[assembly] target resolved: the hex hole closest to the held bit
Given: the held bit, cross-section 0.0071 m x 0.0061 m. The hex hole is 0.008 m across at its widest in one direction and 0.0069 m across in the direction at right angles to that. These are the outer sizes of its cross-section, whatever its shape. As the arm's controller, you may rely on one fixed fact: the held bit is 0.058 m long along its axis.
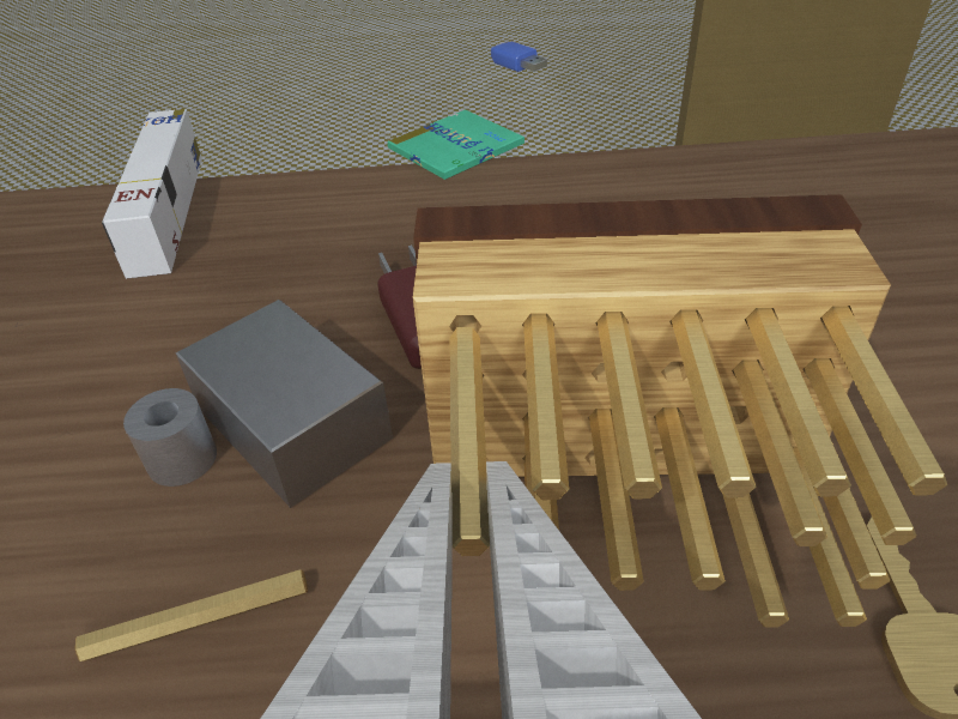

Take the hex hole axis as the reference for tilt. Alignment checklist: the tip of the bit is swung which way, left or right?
left

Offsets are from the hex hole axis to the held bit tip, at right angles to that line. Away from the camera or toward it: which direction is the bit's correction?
Away from the camera.
